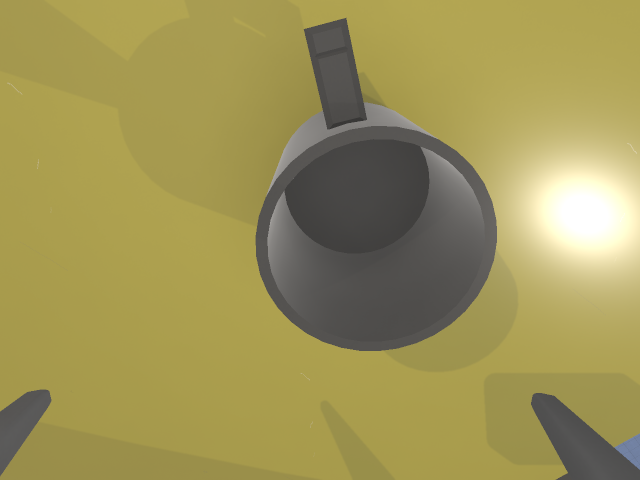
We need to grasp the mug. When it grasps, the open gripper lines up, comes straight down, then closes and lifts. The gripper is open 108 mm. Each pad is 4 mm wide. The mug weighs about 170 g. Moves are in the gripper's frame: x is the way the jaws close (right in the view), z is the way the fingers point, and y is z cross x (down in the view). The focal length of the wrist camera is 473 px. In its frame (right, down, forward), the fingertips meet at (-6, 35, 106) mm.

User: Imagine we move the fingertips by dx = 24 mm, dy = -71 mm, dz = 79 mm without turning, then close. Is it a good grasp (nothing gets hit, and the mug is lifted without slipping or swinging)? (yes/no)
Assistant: yes

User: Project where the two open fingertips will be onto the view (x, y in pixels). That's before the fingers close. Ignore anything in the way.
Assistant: (211, 59) and (541, 63)

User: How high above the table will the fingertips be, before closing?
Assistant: 40 mm

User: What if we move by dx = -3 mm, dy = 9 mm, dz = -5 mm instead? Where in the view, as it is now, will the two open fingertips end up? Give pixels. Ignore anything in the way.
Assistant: (36, 443) and (522, 446)

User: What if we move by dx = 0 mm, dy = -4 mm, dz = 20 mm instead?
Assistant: (87, 334) and (502, 337)

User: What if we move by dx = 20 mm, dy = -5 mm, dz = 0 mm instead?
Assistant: (138, 377) and (626, 381)

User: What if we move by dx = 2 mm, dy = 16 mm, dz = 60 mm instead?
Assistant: (155, 319) and (459, 321)

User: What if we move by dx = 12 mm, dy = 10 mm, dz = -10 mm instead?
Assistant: (91, 466) and (597, 469)
